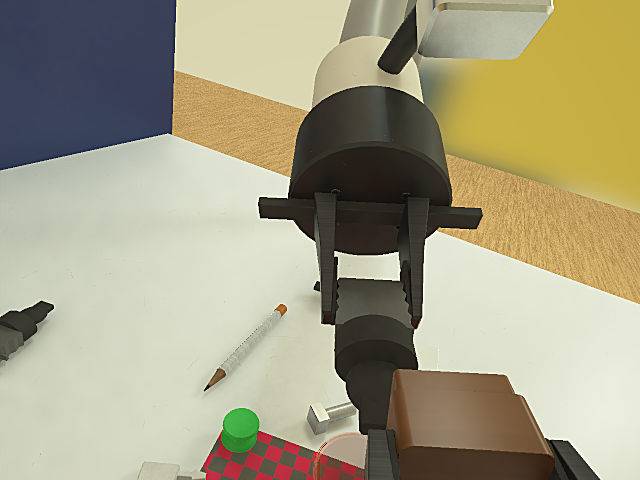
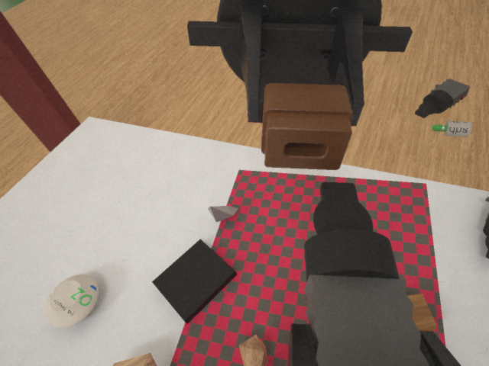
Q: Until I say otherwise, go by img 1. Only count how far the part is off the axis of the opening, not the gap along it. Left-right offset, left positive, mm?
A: 18 mm
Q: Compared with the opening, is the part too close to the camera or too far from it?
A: Too far
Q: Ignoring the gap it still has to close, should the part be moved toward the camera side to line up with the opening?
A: Yes
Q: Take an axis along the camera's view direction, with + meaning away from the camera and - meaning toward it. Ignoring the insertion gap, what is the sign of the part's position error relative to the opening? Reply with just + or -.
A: +
